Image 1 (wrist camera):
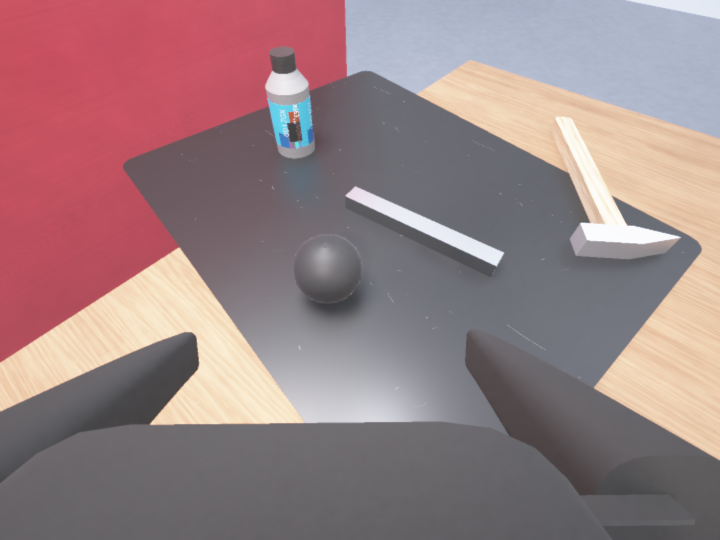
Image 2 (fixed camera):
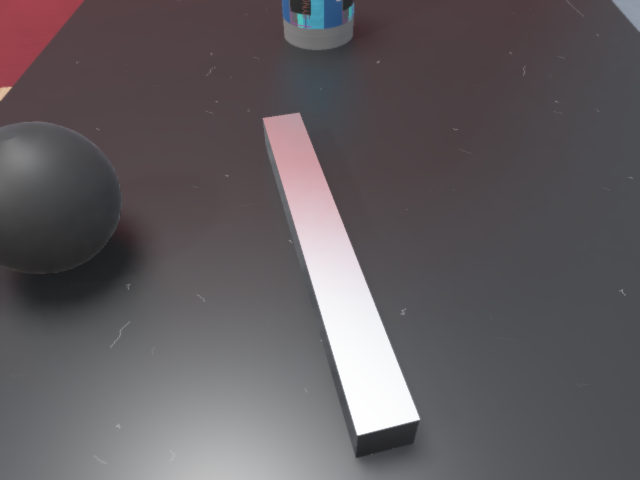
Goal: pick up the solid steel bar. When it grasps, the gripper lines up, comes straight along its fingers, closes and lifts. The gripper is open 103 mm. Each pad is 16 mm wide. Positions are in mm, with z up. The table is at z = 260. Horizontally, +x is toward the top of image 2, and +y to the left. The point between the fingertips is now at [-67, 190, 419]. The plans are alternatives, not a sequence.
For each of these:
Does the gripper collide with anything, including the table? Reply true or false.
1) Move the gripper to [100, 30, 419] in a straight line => false
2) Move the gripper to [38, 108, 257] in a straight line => true
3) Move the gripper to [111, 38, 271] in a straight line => true
